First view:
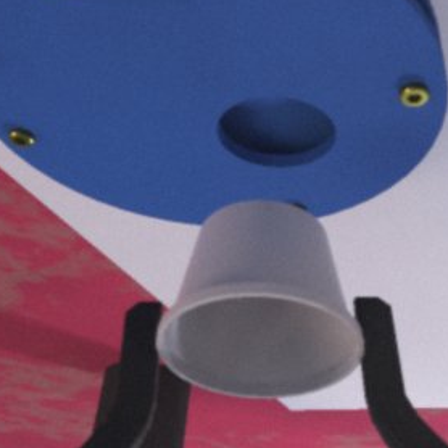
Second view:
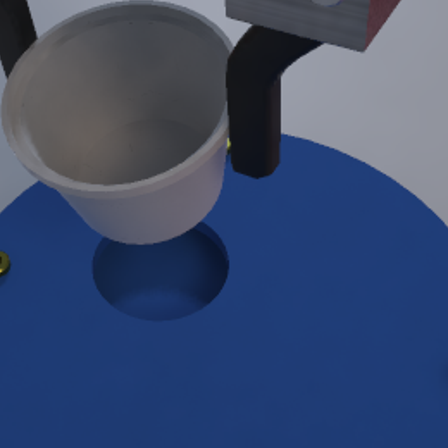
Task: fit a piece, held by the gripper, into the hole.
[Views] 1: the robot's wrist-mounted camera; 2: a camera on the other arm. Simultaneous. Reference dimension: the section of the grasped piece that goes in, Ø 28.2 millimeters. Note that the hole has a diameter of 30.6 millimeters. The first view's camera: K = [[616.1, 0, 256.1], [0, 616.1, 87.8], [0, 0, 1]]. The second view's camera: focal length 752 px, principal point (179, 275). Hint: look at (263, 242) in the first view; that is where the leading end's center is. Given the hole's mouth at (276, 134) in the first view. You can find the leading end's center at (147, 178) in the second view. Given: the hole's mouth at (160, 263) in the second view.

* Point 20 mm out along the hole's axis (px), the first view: (272, 203)
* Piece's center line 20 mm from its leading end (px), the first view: (260, 329)
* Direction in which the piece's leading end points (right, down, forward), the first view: [0.03, -0.63, 0.77]
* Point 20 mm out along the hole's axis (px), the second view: (156, 203)
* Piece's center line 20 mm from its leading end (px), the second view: (125, 107)
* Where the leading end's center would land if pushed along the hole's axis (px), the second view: (155, 279)
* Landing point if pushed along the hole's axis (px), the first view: (270, 124)
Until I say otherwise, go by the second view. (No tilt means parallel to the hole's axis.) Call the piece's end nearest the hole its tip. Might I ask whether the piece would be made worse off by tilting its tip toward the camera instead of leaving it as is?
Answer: No
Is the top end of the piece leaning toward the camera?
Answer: Yes
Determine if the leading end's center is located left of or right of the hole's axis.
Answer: Left
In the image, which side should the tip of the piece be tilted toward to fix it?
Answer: Left
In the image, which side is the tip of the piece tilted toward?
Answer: Right
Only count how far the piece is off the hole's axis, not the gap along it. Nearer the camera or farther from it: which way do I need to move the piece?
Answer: Farther from it.
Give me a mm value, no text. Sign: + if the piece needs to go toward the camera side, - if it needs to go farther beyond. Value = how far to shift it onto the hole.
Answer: -4.3
